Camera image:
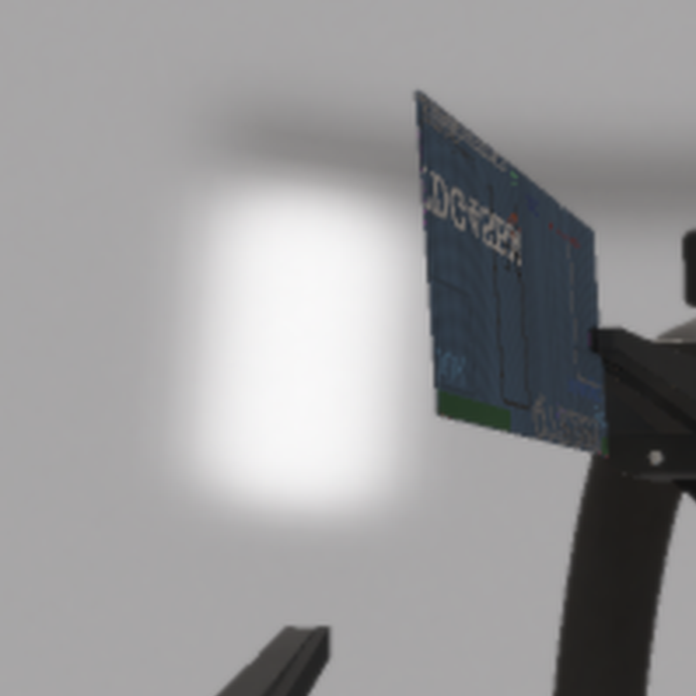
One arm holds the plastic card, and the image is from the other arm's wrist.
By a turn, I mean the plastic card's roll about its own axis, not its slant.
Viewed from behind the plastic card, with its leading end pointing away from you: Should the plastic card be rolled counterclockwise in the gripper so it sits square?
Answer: Yes
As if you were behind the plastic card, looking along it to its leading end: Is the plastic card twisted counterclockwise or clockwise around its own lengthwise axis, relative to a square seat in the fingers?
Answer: Clockwise
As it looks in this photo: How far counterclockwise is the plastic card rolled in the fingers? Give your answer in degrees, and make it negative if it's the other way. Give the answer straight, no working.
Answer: 5
